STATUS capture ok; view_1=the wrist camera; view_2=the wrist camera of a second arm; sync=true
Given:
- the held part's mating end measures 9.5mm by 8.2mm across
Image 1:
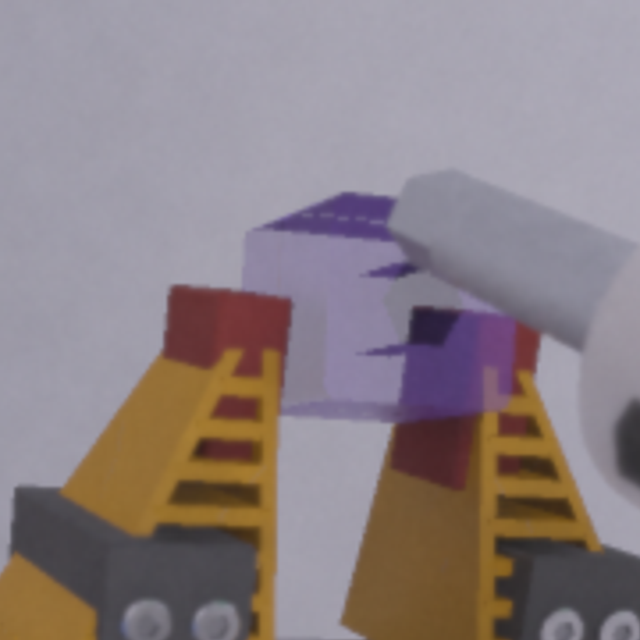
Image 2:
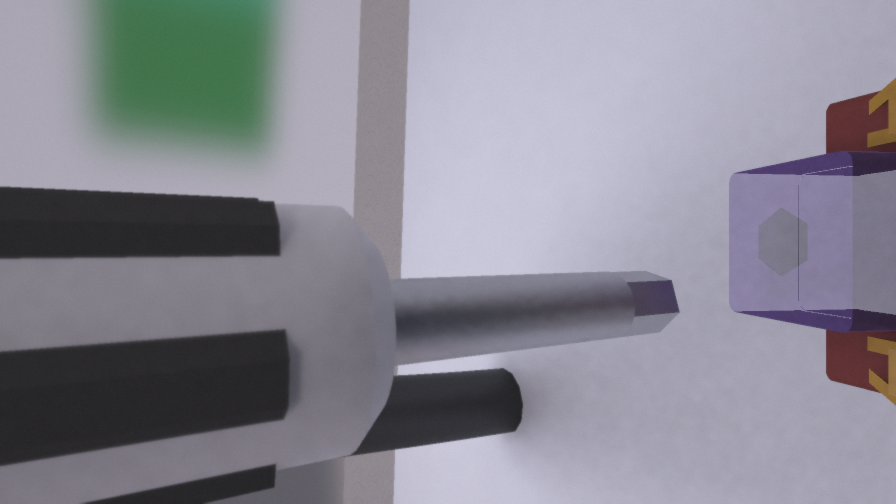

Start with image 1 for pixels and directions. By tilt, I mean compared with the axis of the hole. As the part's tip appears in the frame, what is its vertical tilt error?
Tip tilted up
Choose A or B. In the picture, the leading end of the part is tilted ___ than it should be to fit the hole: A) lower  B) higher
B
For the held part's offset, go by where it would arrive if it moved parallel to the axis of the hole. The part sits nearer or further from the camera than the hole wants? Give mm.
Nearer, 6.6 mm.
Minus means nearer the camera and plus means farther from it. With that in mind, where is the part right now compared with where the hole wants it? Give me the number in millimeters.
-6.6 mm
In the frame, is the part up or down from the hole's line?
It's up from the line in the frame.
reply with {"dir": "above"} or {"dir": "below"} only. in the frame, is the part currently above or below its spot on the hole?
{"dir": "above"}
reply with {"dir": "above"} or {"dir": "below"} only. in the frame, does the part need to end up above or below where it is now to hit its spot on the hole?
{"dir": "below"}
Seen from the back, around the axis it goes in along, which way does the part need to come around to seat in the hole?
Clockwise
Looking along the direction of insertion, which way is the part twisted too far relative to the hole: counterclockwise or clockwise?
counterclockwise
